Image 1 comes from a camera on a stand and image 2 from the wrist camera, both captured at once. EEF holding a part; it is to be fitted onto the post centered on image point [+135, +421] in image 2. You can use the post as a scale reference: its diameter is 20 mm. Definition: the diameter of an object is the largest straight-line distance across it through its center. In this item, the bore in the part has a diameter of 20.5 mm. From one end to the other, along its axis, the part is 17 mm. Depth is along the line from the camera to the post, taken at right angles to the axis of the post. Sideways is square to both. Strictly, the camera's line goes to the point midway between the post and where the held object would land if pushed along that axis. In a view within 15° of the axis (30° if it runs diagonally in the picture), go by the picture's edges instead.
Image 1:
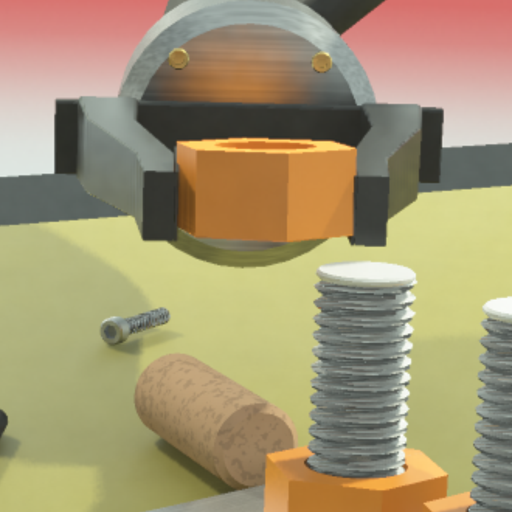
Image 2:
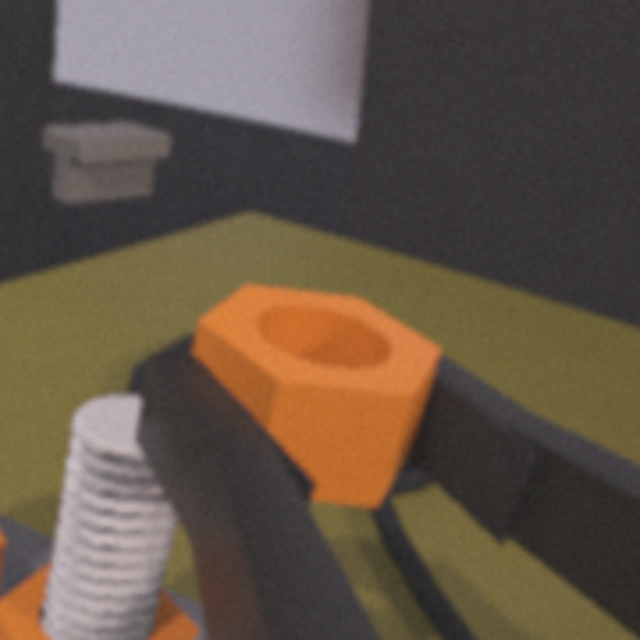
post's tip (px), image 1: (365,270)
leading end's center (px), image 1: (263,231)
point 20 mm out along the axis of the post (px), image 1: (371,166)
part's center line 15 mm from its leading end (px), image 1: (265,155)
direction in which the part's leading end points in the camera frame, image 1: [-0.01, 0.97, 0.23]
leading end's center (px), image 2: (296,441)
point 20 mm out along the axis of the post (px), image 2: (153,300)
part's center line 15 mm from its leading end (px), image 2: (321,348)
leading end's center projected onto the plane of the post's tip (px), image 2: (290,466)
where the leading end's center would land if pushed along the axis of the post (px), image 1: (262,251)
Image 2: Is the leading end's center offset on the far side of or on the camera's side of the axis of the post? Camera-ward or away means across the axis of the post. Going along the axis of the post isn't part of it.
camera's side
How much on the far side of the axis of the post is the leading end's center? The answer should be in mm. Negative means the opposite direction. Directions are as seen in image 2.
-5.4
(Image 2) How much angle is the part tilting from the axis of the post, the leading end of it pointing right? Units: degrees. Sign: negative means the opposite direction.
-2
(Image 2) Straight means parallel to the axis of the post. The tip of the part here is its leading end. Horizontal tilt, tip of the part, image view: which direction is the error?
Left
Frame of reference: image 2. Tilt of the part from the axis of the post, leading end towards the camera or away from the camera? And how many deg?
away, 2°
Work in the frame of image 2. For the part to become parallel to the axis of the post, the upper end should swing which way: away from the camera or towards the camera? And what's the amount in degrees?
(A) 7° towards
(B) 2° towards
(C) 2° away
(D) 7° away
C
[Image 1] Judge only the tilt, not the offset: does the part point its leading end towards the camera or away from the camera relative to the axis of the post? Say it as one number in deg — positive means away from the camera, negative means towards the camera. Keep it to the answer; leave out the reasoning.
-3
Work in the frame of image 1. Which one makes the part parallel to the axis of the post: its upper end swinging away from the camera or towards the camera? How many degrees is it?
towards, 3°
